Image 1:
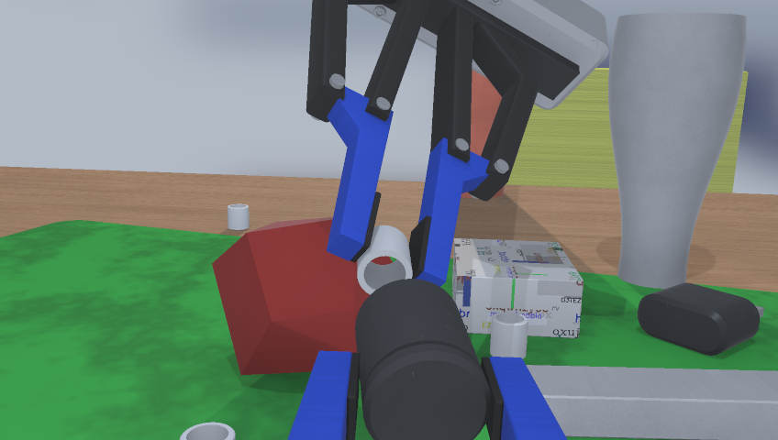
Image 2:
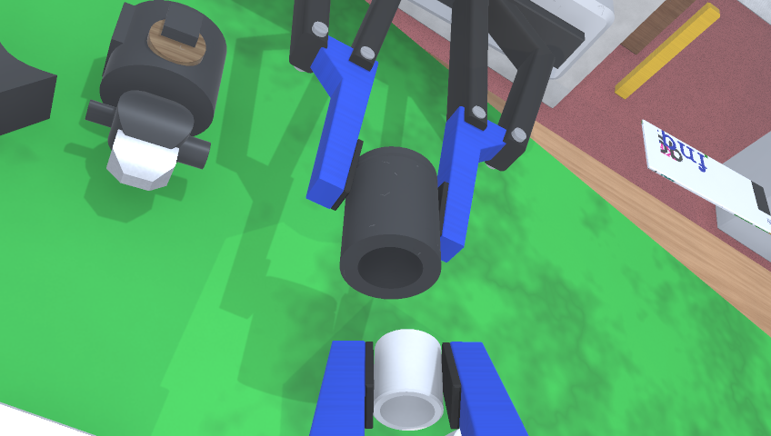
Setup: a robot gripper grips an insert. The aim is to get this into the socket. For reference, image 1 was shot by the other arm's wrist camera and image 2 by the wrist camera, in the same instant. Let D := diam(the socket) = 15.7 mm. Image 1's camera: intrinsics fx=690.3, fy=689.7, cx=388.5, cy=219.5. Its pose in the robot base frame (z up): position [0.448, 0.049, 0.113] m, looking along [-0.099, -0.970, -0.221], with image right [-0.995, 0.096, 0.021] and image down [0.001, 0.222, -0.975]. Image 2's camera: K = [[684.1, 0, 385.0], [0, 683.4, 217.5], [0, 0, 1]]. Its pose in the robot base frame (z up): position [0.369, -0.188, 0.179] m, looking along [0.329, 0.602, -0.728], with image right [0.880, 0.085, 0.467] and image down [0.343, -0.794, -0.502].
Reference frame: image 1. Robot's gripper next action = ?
Swing the insert's tail end 4.0° left and 3.8° to the far side, pivoting on its leading end. Shift the insert 2.8 mm right and 3.2 mm to the far side. Then guide it straight in.
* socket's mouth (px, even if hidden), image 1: [408, 326]
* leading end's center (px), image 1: [384, 274]
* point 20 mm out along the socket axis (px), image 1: [398, 288]
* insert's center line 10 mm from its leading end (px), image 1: [383, 256]
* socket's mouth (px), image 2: [390, 268]
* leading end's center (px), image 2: [407, 350]
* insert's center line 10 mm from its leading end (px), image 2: [407, 389]
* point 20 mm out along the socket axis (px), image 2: [388, 338]
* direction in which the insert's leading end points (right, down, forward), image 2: [0.03, -0.65, 0.76]
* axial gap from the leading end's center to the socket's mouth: 23.3 mm
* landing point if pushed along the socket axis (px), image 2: [407, 267]
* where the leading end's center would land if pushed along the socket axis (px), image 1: [393, 317]
